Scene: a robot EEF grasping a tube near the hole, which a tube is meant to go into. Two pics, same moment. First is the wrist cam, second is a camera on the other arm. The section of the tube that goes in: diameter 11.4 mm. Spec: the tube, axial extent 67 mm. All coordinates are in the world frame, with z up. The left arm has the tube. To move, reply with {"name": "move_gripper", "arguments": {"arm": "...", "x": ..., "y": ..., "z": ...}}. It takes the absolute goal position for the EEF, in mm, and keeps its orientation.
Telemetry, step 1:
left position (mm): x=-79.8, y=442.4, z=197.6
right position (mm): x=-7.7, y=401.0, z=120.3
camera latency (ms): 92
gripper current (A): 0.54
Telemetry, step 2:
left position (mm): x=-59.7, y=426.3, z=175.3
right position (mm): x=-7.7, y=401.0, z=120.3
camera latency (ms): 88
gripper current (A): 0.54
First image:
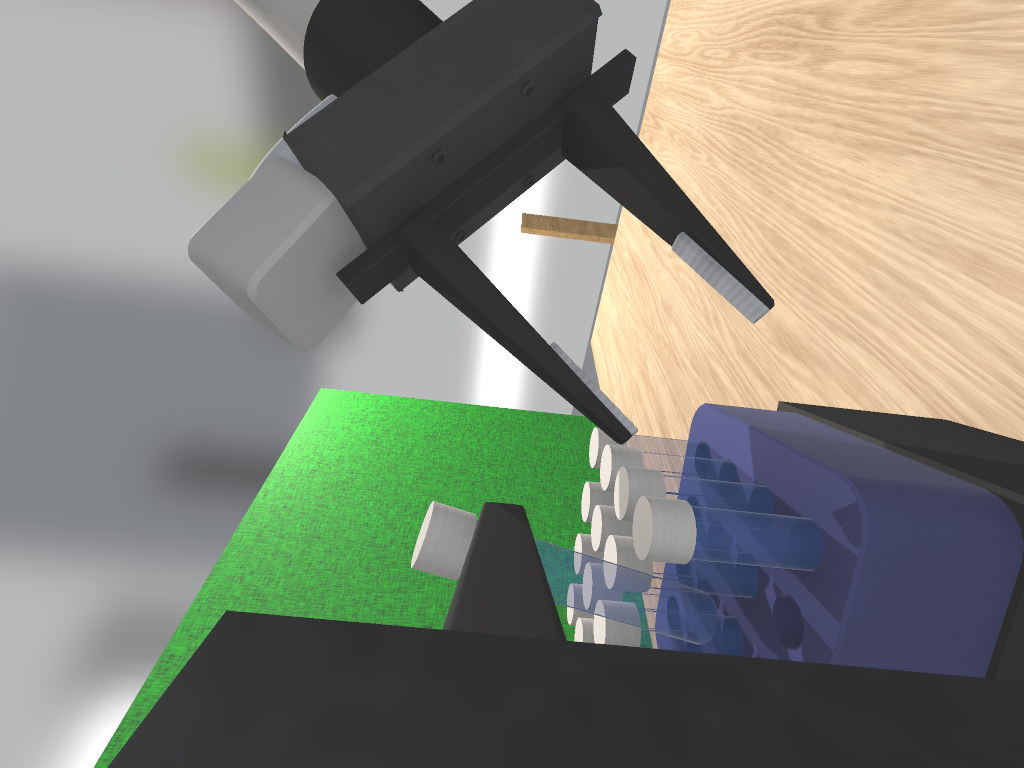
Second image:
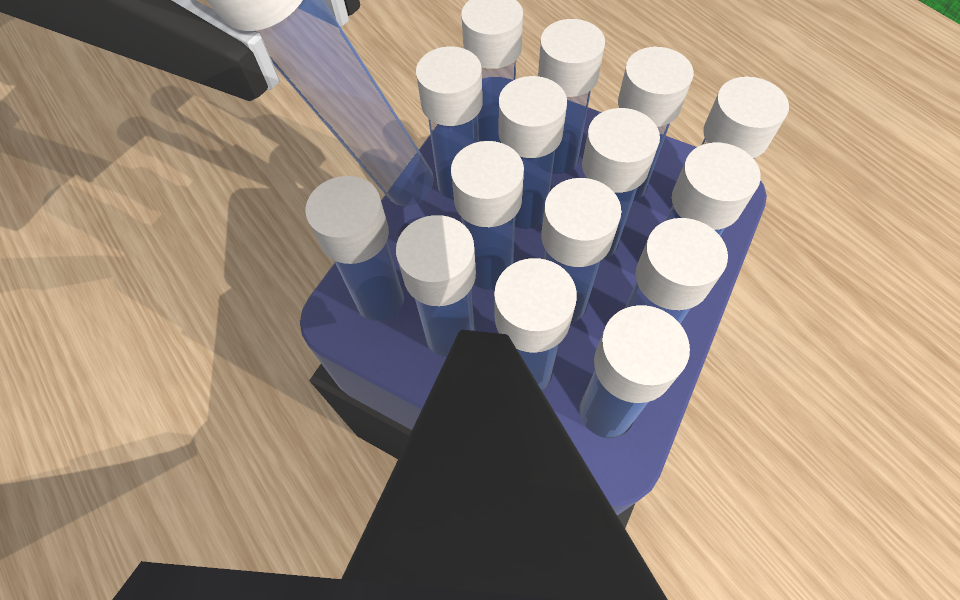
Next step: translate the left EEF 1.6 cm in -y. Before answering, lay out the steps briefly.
Now at x=-59.7, y=426.3, z=175.3
Move by x=0.0, y=-16.0, z=0.0
x: -59.7 + 0.0 = -59.7
y: 426.3 - 16.0 = 410.3
z: 175.3 + 0.0 = 175.3
Answer: {"name": "move_gripper", "arguments": {"arm": "left", "x": -59.7, "y": 410.3, "z": 175.3}}
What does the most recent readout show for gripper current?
0.54 A
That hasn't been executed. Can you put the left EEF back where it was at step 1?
{"name": "move_gripper", "arguments": {"arm": "left", "x": -79.8, "y": 442.4, "z": 197.6}}
